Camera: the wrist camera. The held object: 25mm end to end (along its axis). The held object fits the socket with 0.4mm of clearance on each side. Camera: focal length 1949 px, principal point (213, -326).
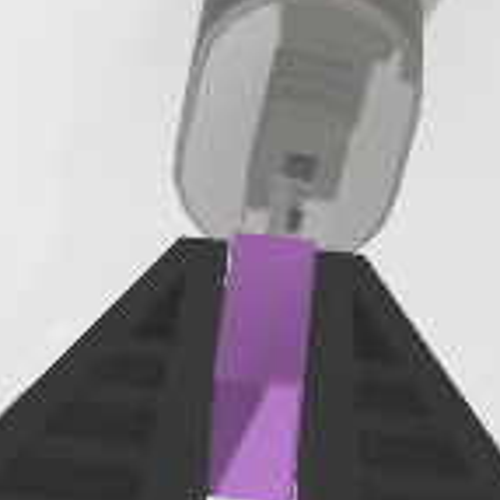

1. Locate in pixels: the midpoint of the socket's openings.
(292, 195)
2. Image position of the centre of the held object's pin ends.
(279, 209)
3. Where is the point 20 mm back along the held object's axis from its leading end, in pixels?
(258, 393)
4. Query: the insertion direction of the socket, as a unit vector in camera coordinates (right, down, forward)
[0.09, -0.34, 0.93]
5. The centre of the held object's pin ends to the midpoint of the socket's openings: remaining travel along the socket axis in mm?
2.2 mm
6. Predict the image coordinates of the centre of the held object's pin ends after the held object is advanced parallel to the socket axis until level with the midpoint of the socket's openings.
(281, 192)
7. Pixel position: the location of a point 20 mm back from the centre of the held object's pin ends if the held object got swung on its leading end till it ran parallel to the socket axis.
(262, 380)
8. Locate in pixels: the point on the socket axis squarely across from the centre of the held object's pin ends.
(291, 212)
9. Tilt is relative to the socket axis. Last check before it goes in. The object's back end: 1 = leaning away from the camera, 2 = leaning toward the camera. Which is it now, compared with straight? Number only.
1
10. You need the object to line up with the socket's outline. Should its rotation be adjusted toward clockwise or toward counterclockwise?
It should be adjusted toward clockwise.
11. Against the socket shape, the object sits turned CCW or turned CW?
CCW
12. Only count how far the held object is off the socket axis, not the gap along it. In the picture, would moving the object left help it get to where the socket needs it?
No
